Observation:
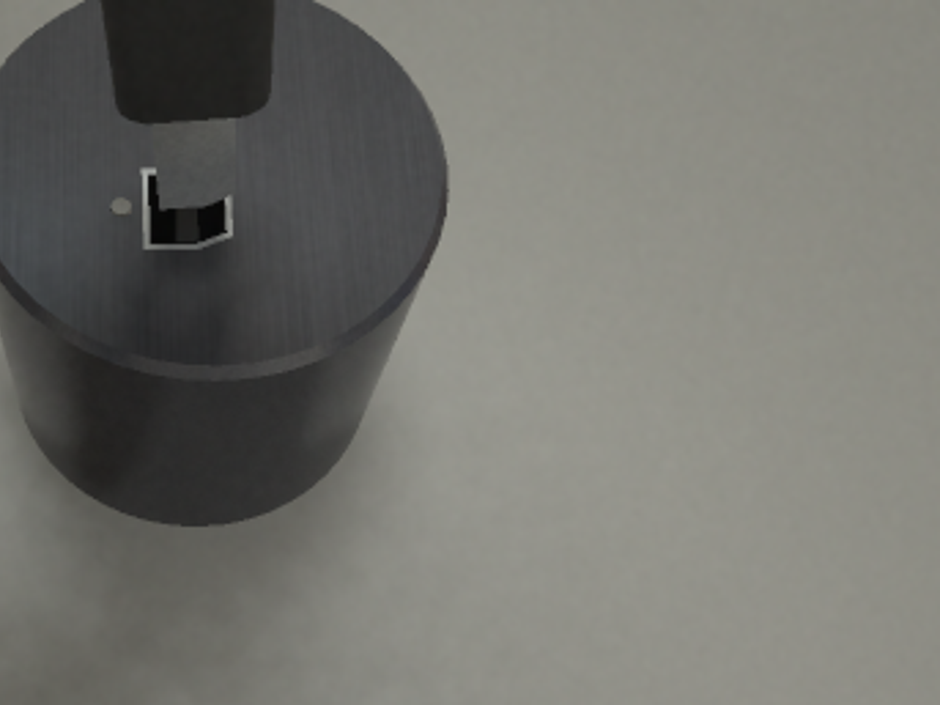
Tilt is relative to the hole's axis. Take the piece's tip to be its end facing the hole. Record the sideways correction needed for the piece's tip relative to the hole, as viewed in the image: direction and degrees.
Left, 5°

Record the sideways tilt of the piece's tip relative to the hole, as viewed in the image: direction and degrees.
Right, 5°

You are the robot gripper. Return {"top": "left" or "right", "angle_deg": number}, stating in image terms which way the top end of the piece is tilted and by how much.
{"top": "left", "angle_deg": 5}

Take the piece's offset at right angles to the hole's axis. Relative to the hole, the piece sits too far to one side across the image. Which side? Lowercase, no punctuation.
right

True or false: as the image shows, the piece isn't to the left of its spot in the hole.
True
